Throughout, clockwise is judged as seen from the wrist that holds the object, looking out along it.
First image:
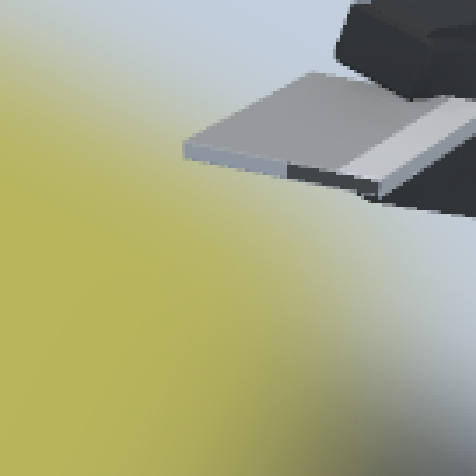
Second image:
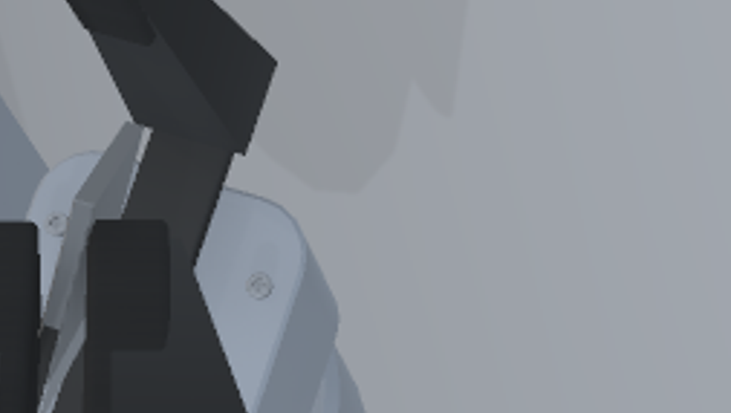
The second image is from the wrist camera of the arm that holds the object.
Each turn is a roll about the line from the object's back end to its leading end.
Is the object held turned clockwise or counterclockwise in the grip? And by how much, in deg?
Clockwise, 15 deg
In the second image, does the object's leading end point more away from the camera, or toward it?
Away
